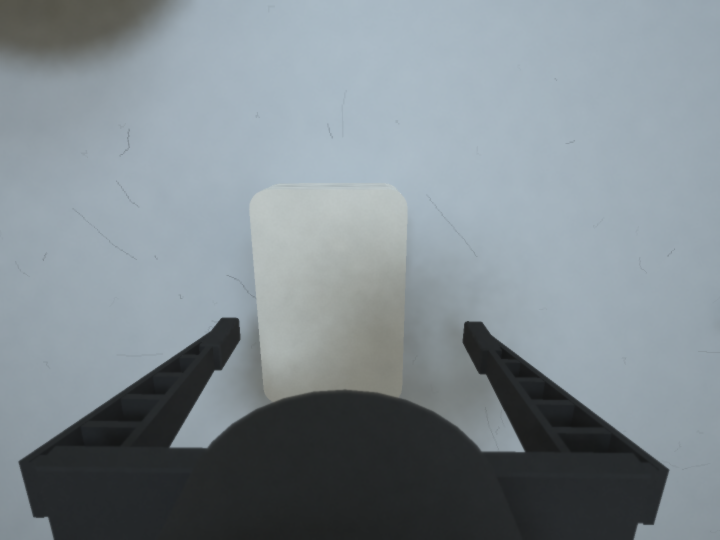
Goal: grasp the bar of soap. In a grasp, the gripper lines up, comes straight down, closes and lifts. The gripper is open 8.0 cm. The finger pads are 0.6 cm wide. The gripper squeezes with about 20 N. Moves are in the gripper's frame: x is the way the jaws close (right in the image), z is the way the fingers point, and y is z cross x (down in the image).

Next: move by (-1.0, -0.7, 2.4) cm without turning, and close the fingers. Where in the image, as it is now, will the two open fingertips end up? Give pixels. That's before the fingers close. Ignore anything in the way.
(231, 288) and (427, 291)

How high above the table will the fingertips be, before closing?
1.8 cm

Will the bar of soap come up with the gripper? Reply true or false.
true
